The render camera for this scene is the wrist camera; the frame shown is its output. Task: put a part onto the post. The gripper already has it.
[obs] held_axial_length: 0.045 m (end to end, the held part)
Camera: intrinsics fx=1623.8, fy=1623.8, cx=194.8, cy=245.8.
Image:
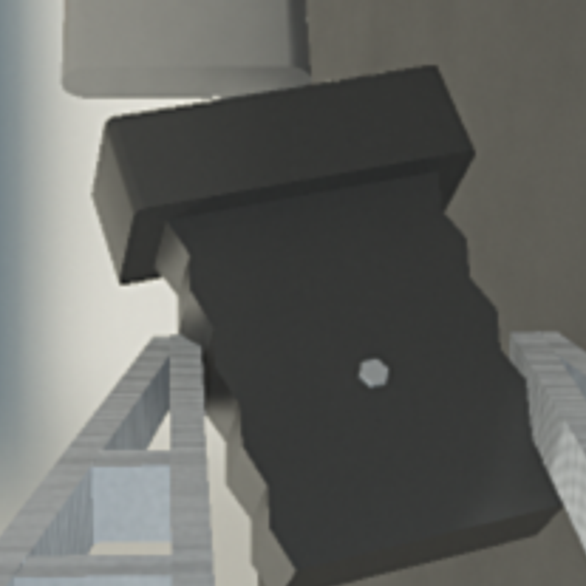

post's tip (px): [186, 82]
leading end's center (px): [262, 130]
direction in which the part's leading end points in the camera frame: [-0.29, -0.84, 0.45]
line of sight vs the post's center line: 54 degrees
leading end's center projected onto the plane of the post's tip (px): [260, 78]
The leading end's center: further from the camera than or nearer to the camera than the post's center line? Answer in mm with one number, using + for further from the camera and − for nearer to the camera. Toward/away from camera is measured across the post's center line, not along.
-0.4
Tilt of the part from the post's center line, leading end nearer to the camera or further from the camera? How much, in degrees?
2 degrees nearer
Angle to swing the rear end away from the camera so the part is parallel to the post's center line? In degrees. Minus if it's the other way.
-2
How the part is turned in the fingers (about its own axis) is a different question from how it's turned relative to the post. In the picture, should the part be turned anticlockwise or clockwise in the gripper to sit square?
anticlockwise
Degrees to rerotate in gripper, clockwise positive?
-8°
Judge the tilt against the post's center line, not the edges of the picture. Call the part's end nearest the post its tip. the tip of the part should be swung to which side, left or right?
right
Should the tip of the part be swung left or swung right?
It should be swung right.
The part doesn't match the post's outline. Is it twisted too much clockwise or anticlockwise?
clockwise
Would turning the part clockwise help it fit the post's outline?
No.
